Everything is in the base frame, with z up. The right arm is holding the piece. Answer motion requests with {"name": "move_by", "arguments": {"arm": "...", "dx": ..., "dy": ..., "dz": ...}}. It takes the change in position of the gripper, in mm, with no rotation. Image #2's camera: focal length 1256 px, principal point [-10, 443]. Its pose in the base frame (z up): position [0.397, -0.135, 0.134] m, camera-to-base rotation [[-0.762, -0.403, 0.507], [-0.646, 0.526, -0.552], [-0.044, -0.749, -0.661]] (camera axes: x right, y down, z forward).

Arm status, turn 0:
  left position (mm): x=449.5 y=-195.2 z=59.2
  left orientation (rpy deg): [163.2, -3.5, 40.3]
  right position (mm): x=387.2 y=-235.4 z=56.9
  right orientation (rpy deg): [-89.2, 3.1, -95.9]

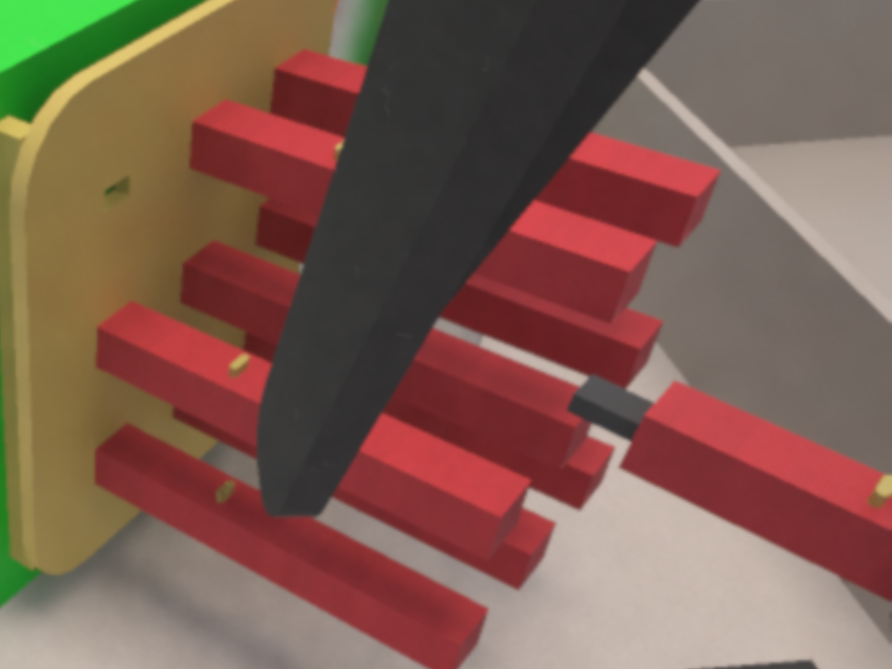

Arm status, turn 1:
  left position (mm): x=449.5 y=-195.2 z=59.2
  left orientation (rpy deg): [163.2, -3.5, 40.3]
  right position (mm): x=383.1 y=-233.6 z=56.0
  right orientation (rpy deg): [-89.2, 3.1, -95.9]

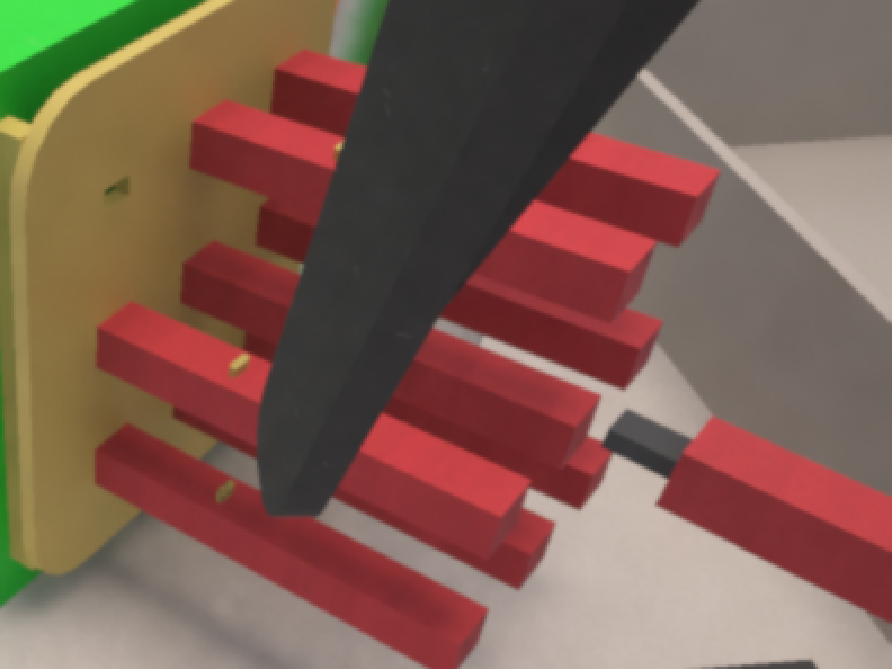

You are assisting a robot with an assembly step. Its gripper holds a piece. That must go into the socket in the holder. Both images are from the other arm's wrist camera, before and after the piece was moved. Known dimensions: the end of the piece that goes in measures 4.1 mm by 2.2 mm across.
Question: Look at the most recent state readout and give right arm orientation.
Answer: [-89.2, 3.1, -95.9]
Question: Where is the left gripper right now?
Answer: x=449.5 y=-195.2 z=59.2
